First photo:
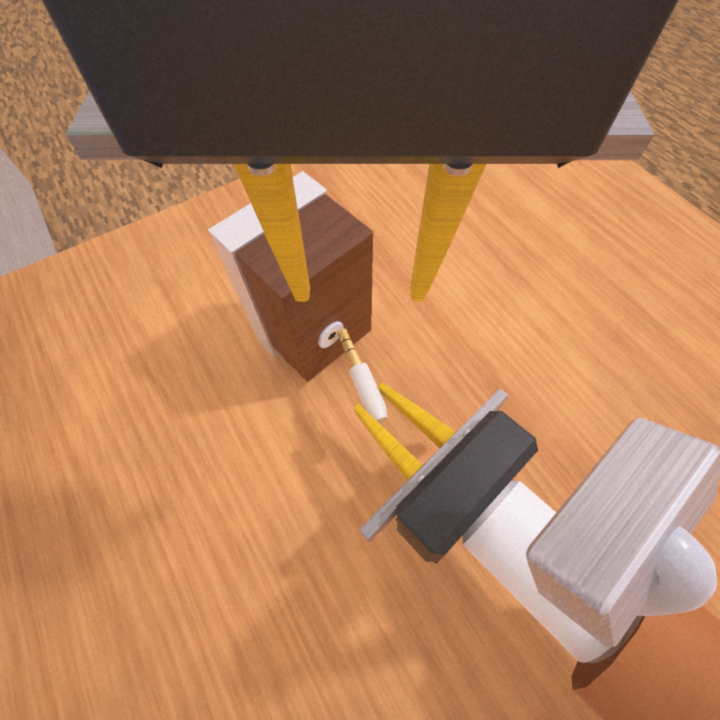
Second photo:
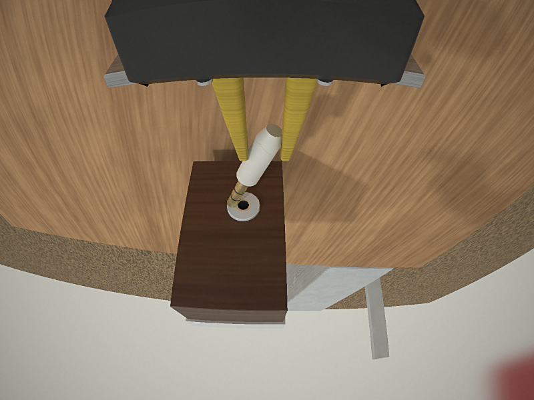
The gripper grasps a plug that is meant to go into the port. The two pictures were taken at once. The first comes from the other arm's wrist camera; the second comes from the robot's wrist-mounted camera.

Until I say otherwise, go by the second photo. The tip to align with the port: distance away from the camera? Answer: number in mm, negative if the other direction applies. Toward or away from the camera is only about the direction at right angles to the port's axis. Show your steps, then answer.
The second photo: tip at (231, 203), port at (243, 205)
The first photo: tip at (341, 330), port at (332, 336)
Let g be the gap along the axis, d the offset away from the second photo's camera, and s the offset to the right in the second photo
s ≈ -6.9 mm
In the second photo it looks 1.6 mm out along the axis: 0.54 g + 0.84 d + 0.03 s = 1.6
In the first photo it looks 1.9 mm out along the axis: 0.91 g + 0.42 d - 0.06 s = 1.9
Solving: g = 0.9 mm, d = 1.6 mm
=> -1.6

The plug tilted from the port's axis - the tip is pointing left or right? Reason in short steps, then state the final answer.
Tip at (231, 203)
50 mm back along its center line: (261, 153)
If it were straight, that would be at (221, 145)
The difference has a component of 38.1 px right
At about 2.14 px/mm, that's 38.1 / 2.14 = 17.8 mm
Its rear end leans asin(17.8 / 50) = 21° that way, so its tip points left
=> Left

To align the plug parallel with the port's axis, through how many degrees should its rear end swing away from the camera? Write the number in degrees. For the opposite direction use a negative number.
6
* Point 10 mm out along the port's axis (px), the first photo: (342, 345)
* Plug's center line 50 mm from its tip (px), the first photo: (370, 396)
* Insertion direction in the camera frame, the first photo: [-0.68, -0.65, 0.34]
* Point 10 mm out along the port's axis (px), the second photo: (242, 195)
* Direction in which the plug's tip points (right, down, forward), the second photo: [-0.37, 0.49, 0.79]
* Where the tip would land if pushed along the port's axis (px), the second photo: (231, 204)
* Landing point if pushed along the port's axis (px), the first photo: (340, 329)

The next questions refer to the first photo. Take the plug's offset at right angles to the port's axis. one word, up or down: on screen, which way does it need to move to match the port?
down

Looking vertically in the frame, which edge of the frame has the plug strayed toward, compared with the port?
The top edge
